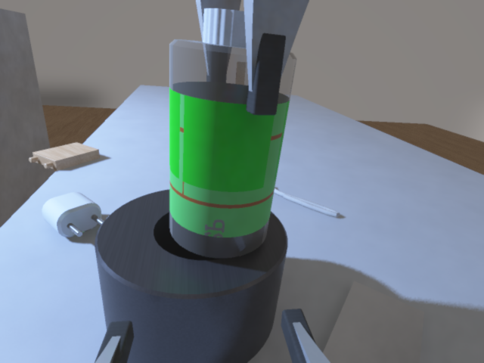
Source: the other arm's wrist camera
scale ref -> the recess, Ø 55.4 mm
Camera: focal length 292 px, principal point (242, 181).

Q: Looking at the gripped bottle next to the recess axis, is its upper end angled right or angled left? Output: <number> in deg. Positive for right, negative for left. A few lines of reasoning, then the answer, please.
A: Lower end at (218, 228)
50 mm back along its center line: (226, 143)
If it were straight, that would be at (224, 142)
The difference has a component of 1.7 px right
At about 2.06 px/mm, that's 1.7 / 2.06 = 0.8 mm
Its upper end leans asin(0.8 / 50) = 1° that way, so its lower end points left
Final answer: +1
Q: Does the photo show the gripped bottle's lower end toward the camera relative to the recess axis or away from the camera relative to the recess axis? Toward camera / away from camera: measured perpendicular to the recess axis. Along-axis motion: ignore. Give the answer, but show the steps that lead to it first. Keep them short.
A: Lower end at (218, 228), recess at (204, 228)
Gap along the axis ≈ 1.9 mm
Pushed straight in, it lands at (218, 231)
Its miss has a component of 2.4 px toward the camera
Scale that way ≈ 1.0 px/mm
Offset = 2.4 / 1.0 = 2.4 mm
Final answer: Toward
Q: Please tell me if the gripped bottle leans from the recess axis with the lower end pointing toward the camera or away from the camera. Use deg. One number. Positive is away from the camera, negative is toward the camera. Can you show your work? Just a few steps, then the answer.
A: Lower end at (218, 228)
50 mm back along its center line: (226, 143)
If it were straight, that would be at (224, 142)
The difference has a component of 0.9 px toward the camera
At about 0.6 px/mm, that's 0.9 / 0.6 = 1.5 mm
Its upper end leans asin(1.5 / 50) = 2° that way, so its lower end points away from the camera
Final answer: +2
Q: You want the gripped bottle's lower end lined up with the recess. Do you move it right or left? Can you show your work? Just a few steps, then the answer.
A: Lower end at (218, 228), recess at (204, 228)
Gap along the axis ≈ 1.9 mm
Pushed straight in, it lands at (218, 231)
Its miss has a component of 14.5 px right
Scale that way ≈ 1.78 px/mm
Offset = 14.5 / 1.78 = 8.1 mm
Final answer: Left
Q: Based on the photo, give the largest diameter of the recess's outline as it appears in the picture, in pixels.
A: 99 px
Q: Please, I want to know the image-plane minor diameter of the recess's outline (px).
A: 55 px
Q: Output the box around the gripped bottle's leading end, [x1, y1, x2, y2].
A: [173, 206, 262, 258]
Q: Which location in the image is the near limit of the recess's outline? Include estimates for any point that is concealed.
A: (201, 260)
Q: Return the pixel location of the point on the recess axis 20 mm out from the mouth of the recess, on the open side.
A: (205, 197)
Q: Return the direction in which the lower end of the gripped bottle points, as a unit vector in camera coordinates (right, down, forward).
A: [-0.11, 0.90, 0.43]
